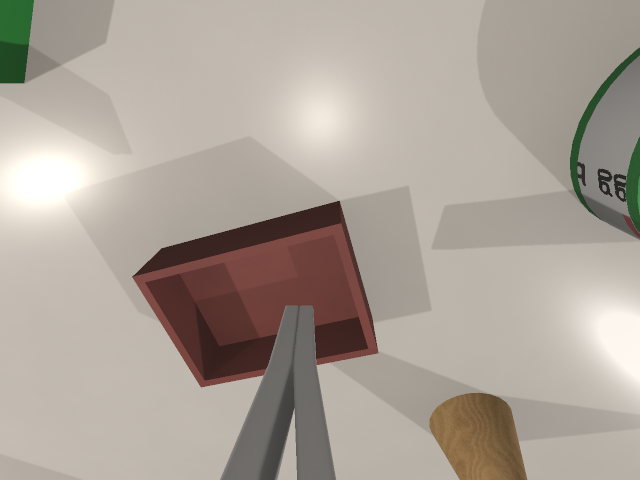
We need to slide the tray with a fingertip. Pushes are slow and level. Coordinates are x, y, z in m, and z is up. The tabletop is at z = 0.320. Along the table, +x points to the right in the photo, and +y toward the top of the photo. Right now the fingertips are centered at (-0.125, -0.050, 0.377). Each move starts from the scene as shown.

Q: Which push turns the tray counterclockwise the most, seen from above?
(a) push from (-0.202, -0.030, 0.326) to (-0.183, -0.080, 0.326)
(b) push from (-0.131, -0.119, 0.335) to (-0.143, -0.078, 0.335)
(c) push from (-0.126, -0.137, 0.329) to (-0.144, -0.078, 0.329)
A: (a)

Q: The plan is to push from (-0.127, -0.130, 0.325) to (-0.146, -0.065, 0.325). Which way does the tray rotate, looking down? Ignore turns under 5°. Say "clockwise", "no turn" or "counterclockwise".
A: no turn

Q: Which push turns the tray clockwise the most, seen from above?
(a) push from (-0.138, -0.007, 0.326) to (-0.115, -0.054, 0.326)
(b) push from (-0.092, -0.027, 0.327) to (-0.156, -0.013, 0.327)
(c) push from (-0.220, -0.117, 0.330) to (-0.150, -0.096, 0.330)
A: (a)

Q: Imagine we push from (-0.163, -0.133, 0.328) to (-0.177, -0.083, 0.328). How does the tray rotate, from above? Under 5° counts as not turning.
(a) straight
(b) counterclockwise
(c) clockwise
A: c

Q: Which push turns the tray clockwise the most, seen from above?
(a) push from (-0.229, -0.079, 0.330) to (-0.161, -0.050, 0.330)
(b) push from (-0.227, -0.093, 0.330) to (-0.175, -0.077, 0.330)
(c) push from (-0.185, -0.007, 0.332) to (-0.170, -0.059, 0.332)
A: (a)

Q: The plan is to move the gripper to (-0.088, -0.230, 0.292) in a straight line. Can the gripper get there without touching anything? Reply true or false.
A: false

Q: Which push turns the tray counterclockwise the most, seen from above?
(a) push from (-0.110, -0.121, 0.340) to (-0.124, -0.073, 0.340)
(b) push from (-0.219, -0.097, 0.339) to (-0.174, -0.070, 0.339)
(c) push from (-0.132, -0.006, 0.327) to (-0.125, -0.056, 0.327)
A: (a)

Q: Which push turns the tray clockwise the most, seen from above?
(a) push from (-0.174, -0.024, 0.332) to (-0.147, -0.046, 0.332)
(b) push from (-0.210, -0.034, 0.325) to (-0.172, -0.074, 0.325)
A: (a)
